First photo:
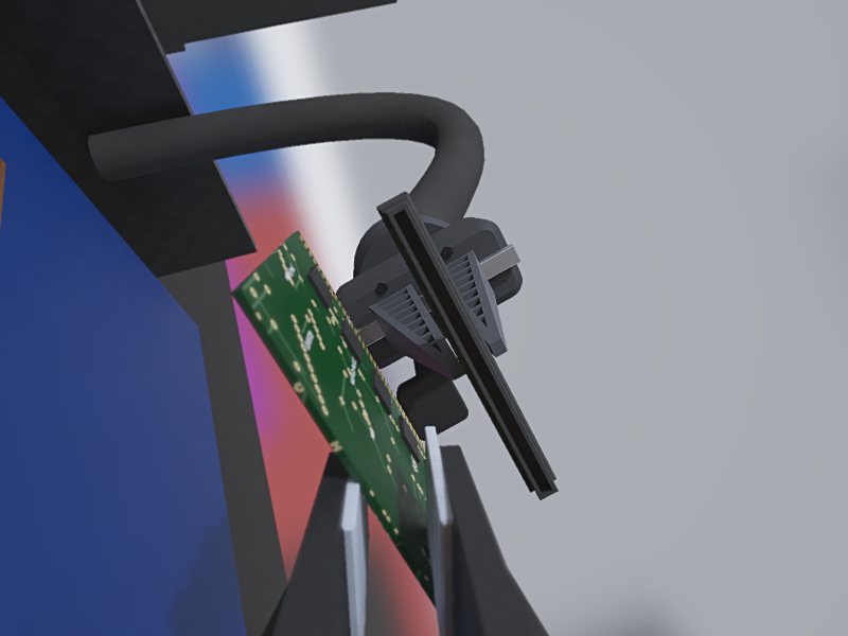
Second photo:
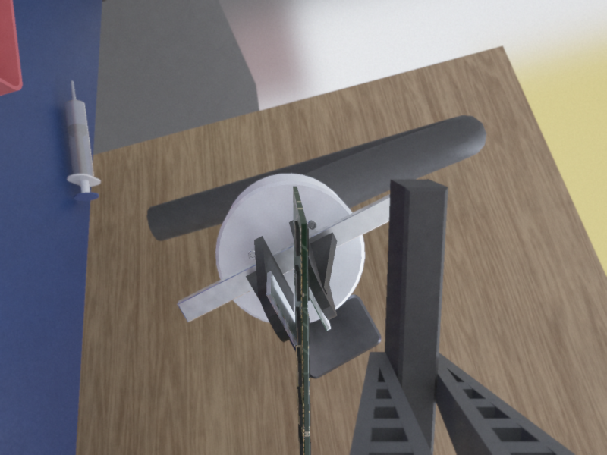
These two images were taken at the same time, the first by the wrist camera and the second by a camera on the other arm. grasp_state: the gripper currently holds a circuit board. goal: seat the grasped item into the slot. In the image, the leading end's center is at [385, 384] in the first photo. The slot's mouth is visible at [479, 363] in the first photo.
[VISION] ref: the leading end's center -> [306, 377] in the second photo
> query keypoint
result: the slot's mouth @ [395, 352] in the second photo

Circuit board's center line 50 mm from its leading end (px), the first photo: [393, 503]
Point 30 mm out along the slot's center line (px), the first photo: [506, 408]
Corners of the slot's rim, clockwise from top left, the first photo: [394, 217], [405, 211], [551, 488], [541, 493]
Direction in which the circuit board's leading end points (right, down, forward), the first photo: [-0.10, -0.28, 0.95]
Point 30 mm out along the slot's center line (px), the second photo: [376, 313]
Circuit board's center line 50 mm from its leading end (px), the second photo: [297, 307]
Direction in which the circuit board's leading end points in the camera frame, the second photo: [0.06, 0.24, -0.97]
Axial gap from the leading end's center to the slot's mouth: 3.8 mm
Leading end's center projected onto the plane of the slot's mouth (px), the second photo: [306, 383]
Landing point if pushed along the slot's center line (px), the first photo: [384, 379]
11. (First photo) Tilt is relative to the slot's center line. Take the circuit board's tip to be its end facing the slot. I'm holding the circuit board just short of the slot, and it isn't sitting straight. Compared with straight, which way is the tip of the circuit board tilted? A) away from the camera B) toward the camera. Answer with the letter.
B
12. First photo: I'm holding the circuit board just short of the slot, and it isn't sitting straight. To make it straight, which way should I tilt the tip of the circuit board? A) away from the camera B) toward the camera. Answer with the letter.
A
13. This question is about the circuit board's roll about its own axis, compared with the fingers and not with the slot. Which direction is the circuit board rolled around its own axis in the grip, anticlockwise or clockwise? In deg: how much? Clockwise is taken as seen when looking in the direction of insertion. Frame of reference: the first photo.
Anticlockwise, 26°
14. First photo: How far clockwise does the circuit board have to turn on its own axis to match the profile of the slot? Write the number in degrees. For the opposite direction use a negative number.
-1
